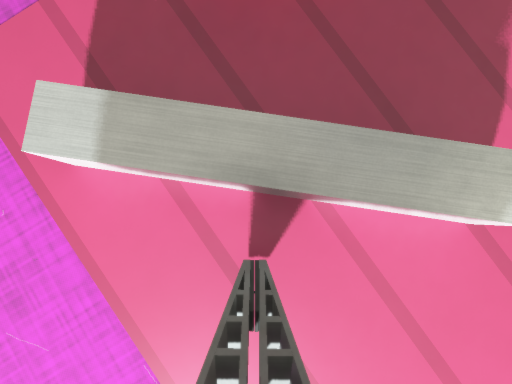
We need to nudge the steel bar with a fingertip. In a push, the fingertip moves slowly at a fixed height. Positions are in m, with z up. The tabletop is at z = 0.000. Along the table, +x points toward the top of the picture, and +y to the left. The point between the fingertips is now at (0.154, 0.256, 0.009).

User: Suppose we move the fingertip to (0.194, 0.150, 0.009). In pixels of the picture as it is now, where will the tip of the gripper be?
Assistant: (492, 179)

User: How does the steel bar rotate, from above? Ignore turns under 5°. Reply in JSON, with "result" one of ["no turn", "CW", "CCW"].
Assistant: {"result": "CCW"}
